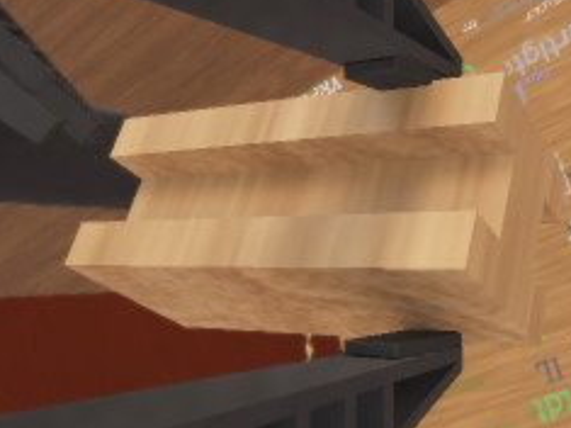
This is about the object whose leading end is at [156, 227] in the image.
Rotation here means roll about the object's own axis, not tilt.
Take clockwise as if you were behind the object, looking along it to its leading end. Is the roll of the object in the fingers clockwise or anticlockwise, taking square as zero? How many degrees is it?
25° clockwise

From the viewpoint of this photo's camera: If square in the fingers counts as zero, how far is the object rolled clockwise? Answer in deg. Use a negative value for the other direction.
25

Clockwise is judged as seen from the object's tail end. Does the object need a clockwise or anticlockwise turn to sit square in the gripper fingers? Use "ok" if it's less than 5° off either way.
anticlockwise
